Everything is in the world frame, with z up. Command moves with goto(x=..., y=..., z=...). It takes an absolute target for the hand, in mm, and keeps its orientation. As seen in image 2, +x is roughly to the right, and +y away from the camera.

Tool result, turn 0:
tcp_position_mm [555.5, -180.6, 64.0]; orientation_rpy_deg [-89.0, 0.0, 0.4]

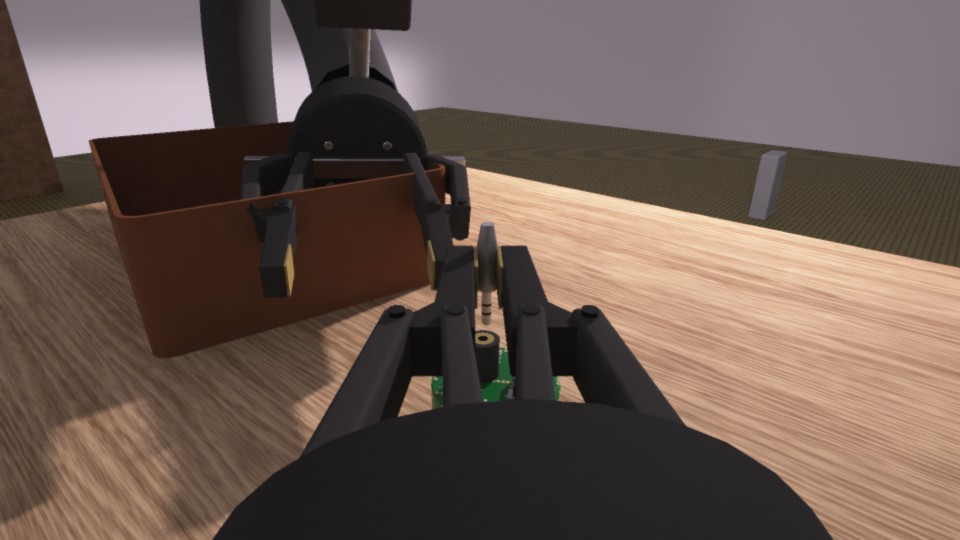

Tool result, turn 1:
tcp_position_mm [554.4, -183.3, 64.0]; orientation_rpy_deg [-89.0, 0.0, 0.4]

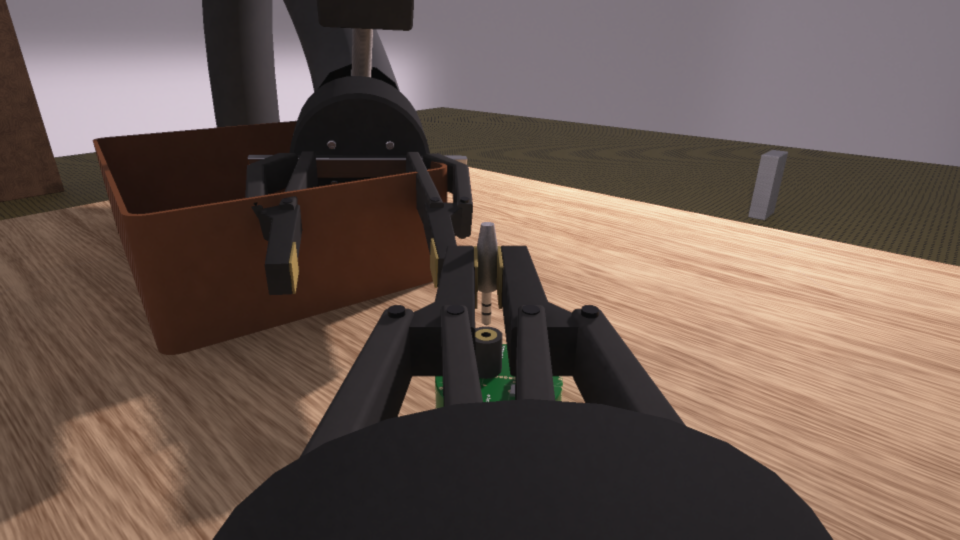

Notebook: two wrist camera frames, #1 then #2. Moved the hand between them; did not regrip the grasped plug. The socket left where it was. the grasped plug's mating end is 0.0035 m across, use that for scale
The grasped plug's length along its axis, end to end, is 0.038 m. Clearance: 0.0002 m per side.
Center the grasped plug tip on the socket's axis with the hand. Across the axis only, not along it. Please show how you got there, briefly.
Now at [554.4, -183.3, 64.0]
Move by [0.0, 0.7, 0.0]
x: 554.4 + 0.0 = 554.4
y: -183.3 + 0.7 = -182.6
z: 64.0 + 0.0 = 64.0
=> goto(x=554.4, y=-182.6, z=64.0)
